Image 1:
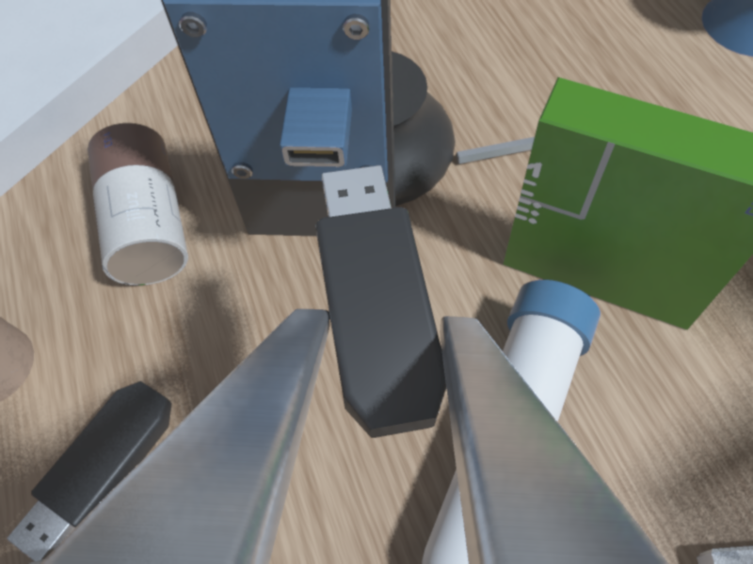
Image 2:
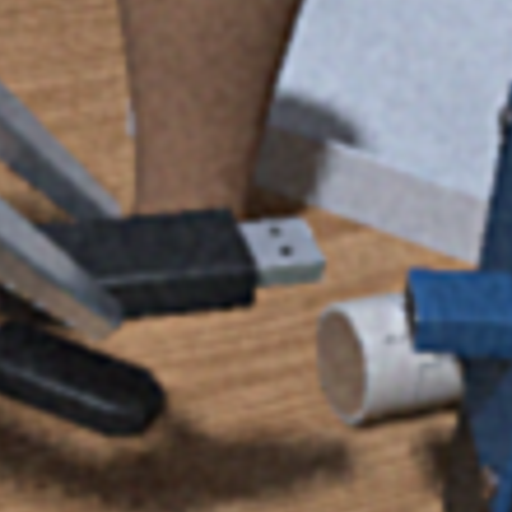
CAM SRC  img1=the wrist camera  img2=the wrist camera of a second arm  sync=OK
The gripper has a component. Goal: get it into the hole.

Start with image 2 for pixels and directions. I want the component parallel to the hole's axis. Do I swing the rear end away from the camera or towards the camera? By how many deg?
Away, 11°
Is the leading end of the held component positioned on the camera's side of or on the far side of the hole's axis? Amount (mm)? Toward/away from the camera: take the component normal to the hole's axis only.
Camera's side, 21 mm
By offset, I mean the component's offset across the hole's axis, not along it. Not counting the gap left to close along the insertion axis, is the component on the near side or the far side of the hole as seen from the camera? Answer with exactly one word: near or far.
near
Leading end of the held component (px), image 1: [351, 175]
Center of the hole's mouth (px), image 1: [313, 156]
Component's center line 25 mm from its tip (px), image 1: [373, 282]
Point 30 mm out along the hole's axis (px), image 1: [299, 262]
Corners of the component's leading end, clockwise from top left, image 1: [321, 172], [381, 164], [380, 178], [323, 186]
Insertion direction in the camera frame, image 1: [0.05, -0.87, 0.49]
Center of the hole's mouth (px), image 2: [410, 310]
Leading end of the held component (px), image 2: [313, 249]
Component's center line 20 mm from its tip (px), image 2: [194, 261]
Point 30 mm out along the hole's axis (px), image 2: [238, 301]
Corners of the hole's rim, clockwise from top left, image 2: [407, 278], [416, 319], [412, 342], [403, 301]
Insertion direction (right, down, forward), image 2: [1.00, 0.05, -0.07]
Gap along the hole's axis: 20 mm
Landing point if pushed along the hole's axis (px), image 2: [436, 256]
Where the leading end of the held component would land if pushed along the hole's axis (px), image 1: [358, 100]
